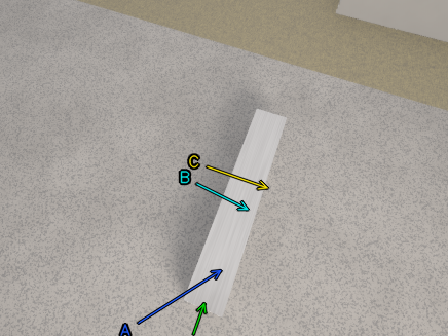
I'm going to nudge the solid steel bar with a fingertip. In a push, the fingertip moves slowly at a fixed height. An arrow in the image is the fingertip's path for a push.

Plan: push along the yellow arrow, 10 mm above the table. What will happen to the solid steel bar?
It slides, and turns clockwise by about 25° (seen from above).

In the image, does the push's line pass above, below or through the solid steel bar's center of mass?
Above it

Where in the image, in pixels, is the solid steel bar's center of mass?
(240, 201)

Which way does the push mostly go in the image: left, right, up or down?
right
